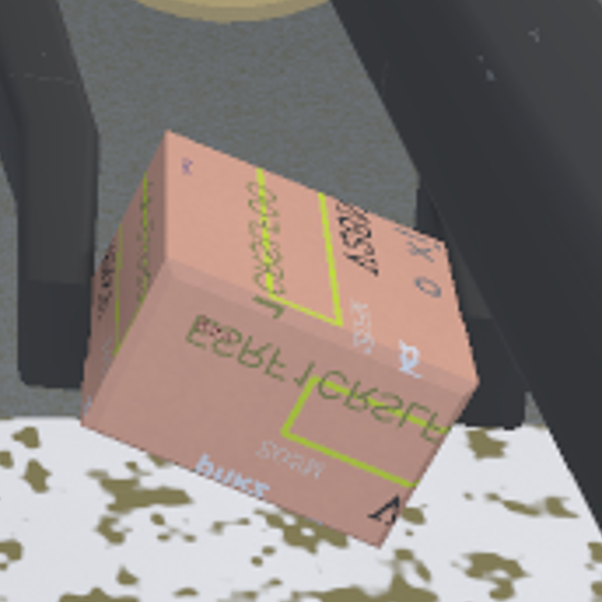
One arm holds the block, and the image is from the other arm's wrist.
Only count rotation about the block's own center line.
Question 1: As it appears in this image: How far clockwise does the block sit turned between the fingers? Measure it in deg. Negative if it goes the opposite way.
21
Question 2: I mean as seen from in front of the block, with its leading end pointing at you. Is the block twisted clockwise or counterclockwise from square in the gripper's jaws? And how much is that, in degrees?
Clockwise, 21°
